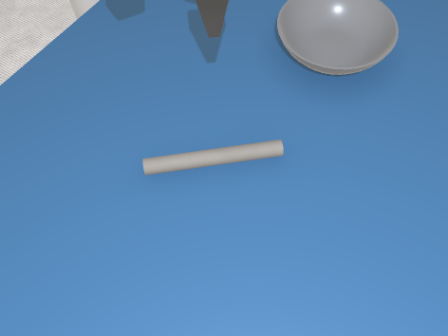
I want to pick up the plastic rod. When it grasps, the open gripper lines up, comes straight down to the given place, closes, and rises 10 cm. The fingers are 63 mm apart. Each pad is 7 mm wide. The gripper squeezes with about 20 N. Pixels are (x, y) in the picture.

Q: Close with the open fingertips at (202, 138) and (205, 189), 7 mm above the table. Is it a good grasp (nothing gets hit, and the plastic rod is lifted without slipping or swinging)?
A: Yes
